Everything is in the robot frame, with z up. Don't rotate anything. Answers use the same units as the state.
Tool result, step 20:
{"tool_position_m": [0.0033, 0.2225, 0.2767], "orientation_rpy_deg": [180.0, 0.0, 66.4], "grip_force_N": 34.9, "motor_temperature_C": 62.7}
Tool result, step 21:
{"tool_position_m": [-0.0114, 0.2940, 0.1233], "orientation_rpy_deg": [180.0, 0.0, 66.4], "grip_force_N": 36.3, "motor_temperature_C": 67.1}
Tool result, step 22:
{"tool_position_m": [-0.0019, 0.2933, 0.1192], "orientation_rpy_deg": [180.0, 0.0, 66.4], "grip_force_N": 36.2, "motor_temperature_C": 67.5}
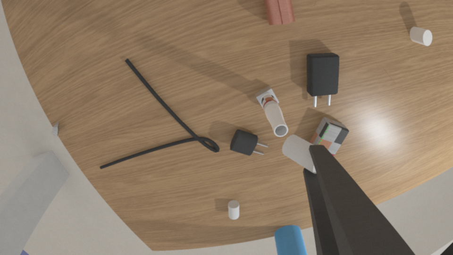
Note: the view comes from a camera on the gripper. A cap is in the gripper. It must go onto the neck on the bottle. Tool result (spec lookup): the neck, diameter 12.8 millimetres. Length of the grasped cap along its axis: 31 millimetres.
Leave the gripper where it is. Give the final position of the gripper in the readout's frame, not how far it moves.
[-0.0019, 0.2933, 0.1192]

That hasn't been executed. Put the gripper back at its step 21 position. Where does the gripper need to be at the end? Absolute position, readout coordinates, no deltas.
[-0.0114, 0.2940, 0.1233]

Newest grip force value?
36.2 N

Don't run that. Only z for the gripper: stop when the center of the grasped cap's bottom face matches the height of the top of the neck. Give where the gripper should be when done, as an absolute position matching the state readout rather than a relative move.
[-0.0019, 0.2933, 0.0987]
